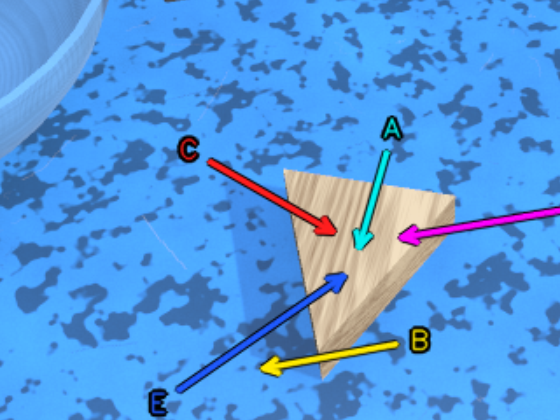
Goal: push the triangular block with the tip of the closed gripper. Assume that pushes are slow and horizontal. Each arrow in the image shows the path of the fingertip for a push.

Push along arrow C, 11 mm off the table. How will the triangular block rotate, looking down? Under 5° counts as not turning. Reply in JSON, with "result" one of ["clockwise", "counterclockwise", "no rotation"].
{"result": "clockwise"}
